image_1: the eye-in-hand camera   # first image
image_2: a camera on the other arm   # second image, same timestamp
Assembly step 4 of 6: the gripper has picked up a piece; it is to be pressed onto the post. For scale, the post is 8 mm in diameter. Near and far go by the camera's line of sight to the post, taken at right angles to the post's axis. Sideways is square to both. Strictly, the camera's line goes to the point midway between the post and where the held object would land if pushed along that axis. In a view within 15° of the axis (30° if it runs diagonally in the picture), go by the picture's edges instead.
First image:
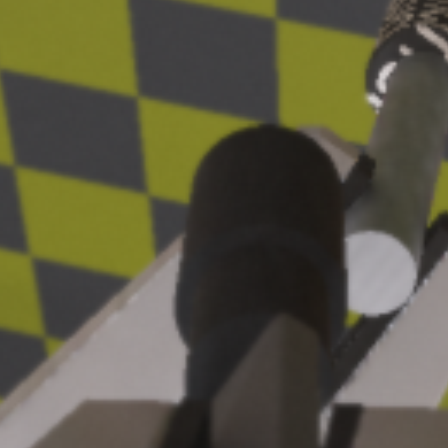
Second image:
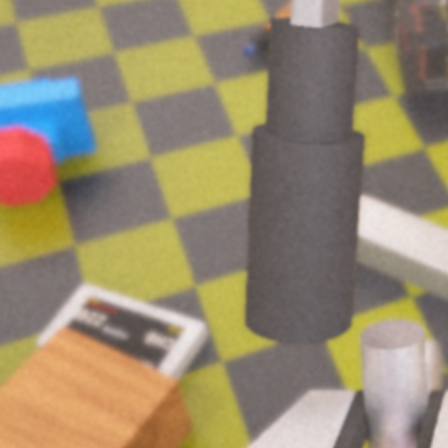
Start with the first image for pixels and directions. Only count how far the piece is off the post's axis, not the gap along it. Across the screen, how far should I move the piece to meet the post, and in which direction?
11.0 mm to the right

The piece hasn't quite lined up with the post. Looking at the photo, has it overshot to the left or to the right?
It has overshot to the left.

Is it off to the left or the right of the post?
left

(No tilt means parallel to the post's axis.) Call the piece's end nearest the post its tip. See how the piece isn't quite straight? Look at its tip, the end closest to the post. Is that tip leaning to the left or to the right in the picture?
Left

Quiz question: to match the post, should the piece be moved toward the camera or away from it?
Away from it

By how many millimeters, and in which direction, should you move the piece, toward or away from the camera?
4.3 mm away from the camera
